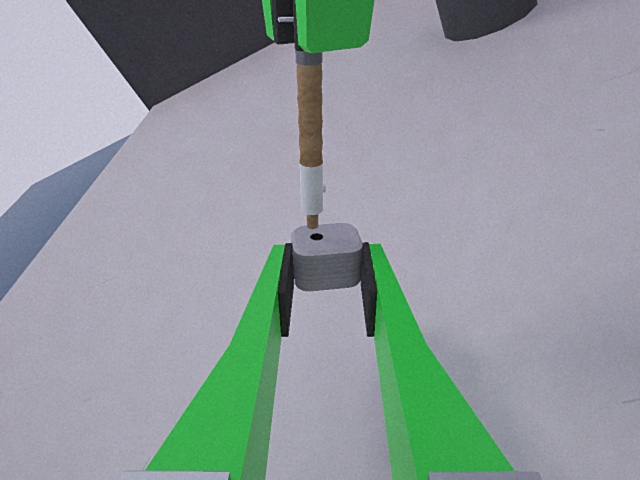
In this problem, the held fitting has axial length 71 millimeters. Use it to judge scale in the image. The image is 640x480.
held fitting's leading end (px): (312, 226)
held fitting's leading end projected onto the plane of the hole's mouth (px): (312, 238)
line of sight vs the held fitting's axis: 57°
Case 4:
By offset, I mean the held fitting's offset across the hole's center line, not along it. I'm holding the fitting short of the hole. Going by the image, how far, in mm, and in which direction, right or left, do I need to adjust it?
1.3 mm, right
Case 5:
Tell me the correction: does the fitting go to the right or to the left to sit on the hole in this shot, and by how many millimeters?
To the right, 1.3 millimeters
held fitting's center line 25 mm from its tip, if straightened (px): (311, 154)
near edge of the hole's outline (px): (316, 240)
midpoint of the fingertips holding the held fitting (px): (316, 44)
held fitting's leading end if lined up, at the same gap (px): (316, 225)
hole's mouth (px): (316, 236)
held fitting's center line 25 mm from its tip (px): (311, 155)
